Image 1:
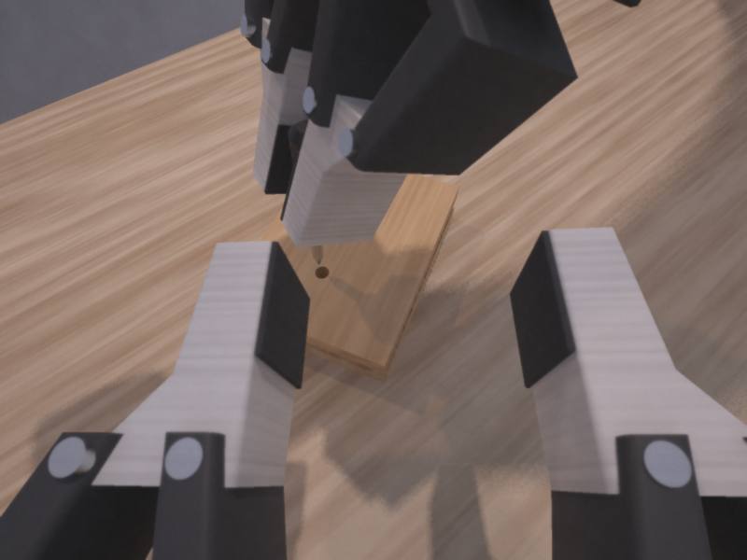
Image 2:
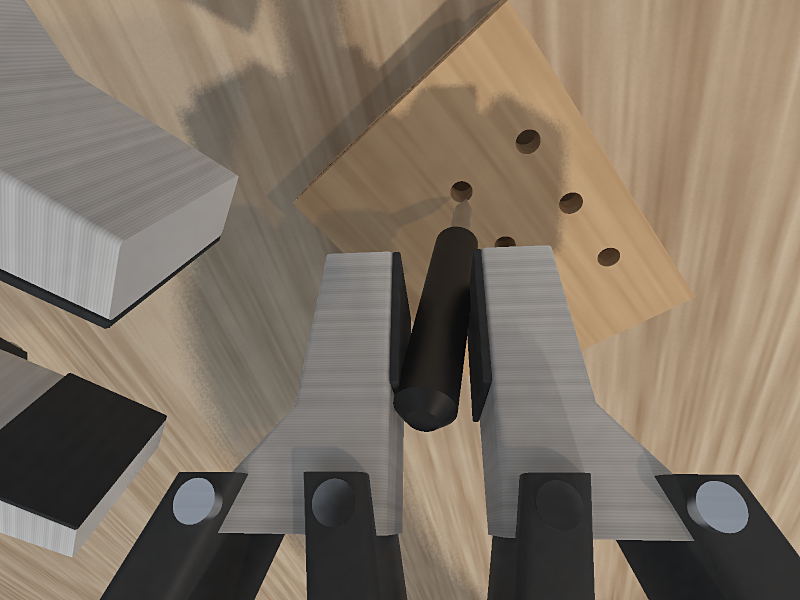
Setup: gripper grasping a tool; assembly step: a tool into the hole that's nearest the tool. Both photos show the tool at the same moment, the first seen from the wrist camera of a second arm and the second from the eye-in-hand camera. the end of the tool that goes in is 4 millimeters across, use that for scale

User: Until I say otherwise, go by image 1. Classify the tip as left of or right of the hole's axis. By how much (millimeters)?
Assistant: left, 0.2 mm

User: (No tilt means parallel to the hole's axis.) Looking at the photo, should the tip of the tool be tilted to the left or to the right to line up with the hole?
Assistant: To the right.

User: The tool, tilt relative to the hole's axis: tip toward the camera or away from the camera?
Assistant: away

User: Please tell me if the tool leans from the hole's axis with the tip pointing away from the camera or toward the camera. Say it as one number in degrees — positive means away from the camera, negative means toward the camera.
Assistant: 4

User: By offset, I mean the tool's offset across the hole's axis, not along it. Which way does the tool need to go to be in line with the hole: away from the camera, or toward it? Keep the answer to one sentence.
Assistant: It needs to go toward the camera.
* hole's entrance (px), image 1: (322, 272)
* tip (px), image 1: (318, 263)
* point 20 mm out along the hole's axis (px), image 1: (313, 240)
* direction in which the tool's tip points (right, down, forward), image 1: [-0.08, 0.47, 0.88]
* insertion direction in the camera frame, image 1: [0.03, 0.50, 0.87]
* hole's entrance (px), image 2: (461, 192)
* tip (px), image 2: (465, 199)
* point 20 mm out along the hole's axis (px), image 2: (460, 228)
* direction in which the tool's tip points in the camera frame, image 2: [0.20, -0.63, 0.75]
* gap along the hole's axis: 4.7 mm
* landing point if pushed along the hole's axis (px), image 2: (465, 191)
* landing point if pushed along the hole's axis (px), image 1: (320, 270)
